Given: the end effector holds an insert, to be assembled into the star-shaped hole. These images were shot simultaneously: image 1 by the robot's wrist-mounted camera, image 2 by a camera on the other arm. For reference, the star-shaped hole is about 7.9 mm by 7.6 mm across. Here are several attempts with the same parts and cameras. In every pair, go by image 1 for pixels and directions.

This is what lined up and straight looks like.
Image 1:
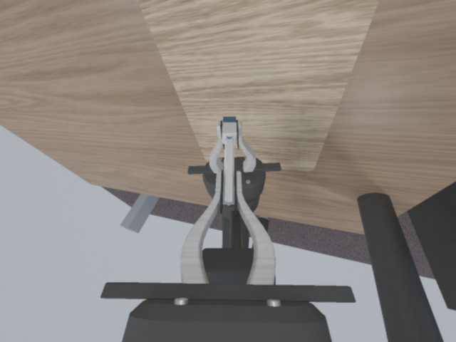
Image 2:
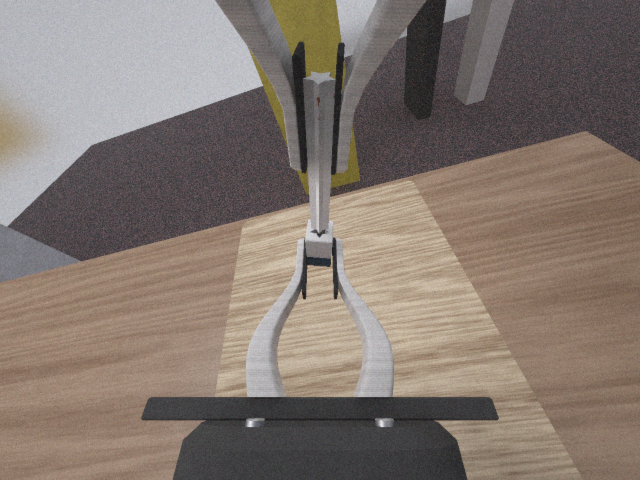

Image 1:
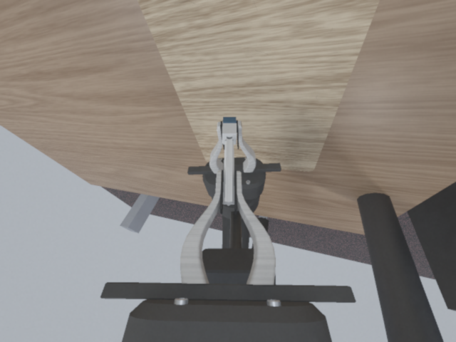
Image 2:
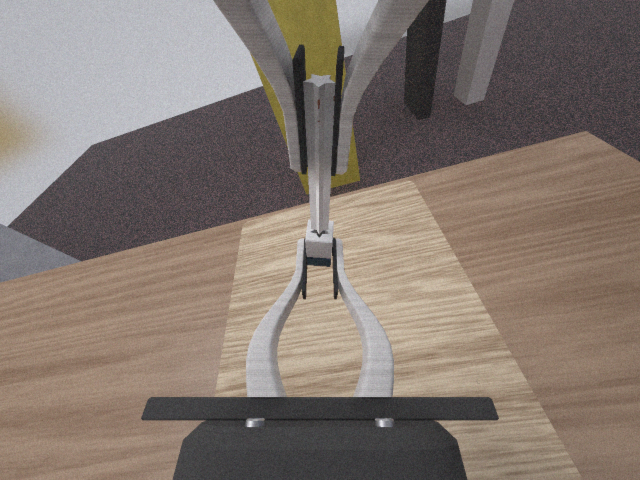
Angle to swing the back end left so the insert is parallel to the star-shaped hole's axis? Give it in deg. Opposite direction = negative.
0
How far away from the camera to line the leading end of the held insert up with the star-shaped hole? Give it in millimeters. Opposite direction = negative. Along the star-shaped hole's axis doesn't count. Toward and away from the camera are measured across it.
0.1
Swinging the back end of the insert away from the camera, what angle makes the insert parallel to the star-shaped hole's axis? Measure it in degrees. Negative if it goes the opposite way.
0
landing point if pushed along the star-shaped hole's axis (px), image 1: (229, 139)

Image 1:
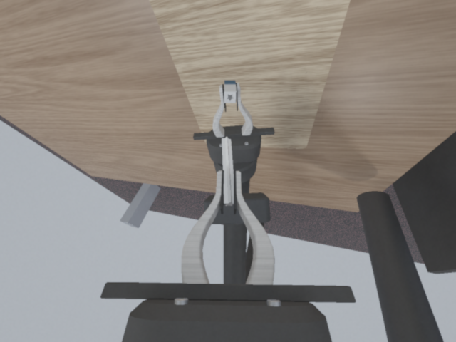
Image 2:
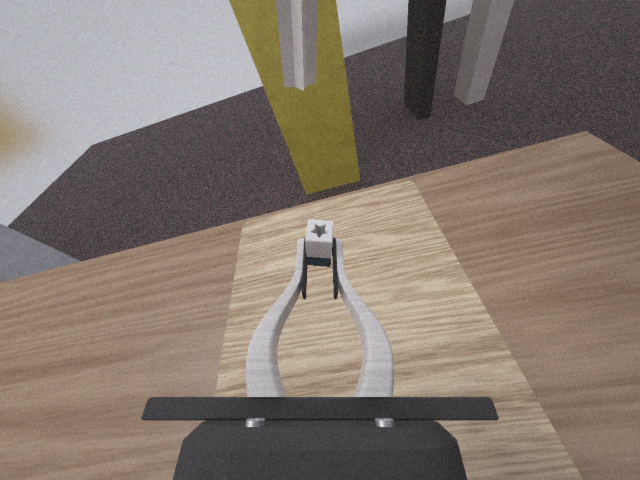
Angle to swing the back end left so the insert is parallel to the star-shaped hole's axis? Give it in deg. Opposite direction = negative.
2
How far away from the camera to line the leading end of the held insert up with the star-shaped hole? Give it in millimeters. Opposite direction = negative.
-1.6
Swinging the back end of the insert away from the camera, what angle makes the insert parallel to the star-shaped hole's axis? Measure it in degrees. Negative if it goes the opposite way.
-2
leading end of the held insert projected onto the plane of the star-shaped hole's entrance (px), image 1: (225, 99)
